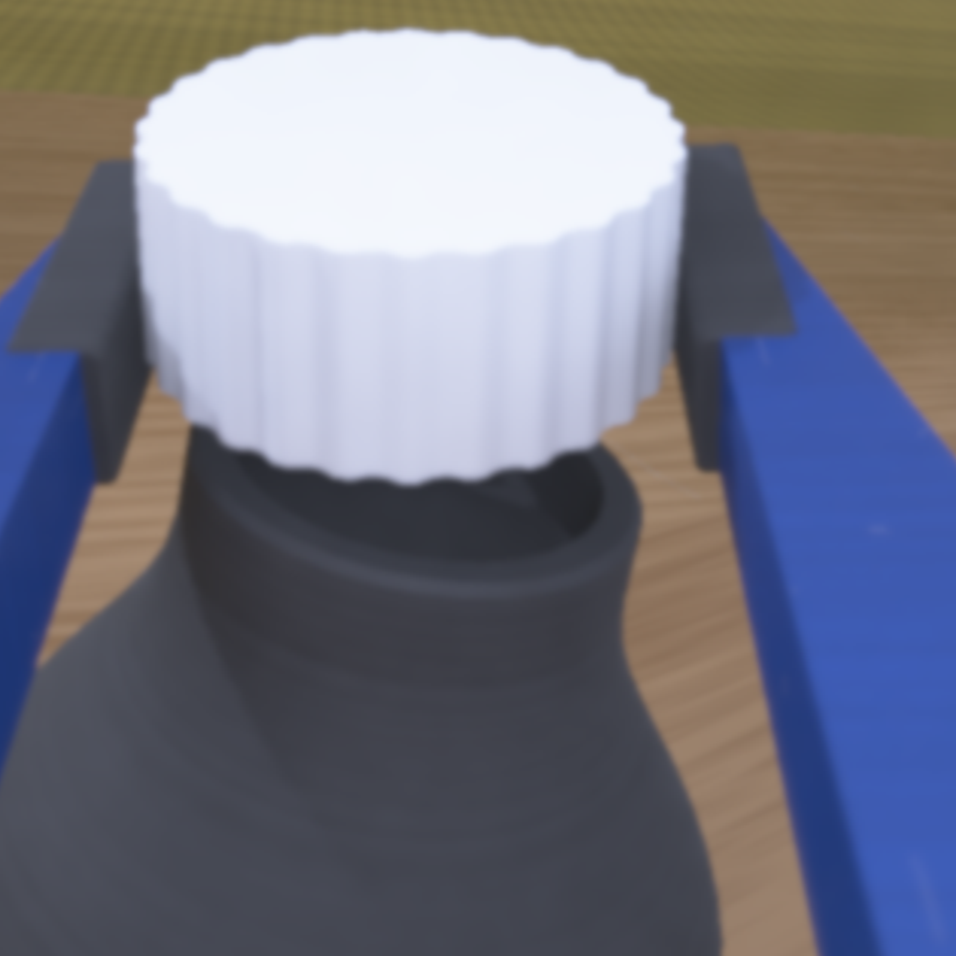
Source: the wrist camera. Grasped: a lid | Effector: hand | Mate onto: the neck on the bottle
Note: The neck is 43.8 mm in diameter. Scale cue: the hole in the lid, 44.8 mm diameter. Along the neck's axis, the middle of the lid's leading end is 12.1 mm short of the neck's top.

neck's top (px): [418, 456]
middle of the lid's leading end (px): [409, 327]
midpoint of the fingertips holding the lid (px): [416, 210]
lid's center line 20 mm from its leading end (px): [410, 133]
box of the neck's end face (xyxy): [198, 356, 636, 581]
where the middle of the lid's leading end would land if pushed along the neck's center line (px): [387, 443]
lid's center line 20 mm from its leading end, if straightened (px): [447, 127]
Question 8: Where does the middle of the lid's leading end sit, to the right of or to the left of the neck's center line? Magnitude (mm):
left, 3.1 mm
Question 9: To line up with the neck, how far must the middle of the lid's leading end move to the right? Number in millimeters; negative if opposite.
3.1
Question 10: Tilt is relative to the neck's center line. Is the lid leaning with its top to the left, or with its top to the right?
Top to the left
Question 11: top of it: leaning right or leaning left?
left
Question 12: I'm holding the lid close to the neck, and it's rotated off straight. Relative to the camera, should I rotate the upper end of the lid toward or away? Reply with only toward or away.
away
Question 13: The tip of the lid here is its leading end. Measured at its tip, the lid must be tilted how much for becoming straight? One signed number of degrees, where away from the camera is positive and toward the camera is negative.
-7.3°
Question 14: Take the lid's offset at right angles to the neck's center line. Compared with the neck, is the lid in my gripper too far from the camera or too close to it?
It's too far from the camera.
